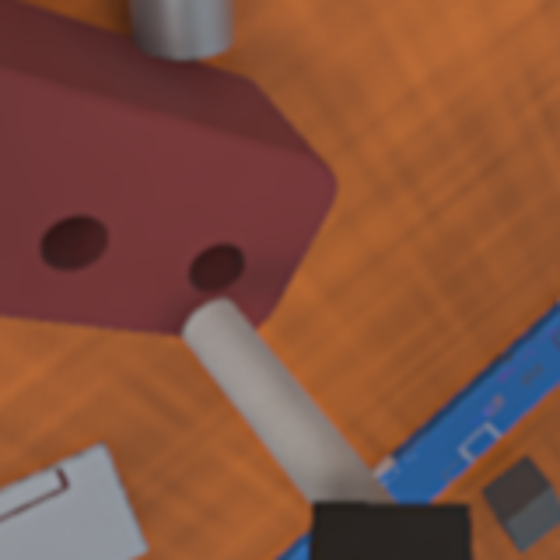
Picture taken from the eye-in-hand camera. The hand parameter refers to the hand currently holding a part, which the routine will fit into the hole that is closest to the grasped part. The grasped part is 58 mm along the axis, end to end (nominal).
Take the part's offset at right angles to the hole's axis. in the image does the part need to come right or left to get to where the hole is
right
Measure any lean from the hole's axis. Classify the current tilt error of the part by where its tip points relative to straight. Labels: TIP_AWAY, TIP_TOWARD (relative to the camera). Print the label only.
TIP_TOWARD
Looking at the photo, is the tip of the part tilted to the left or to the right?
To the left.
